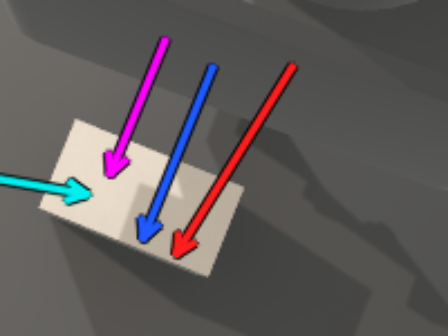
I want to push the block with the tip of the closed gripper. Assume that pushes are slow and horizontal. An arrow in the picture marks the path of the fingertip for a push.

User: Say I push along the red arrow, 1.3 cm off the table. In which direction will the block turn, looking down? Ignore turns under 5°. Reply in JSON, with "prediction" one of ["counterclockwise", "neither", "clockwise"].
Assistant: {"prediction": "clockwise"}
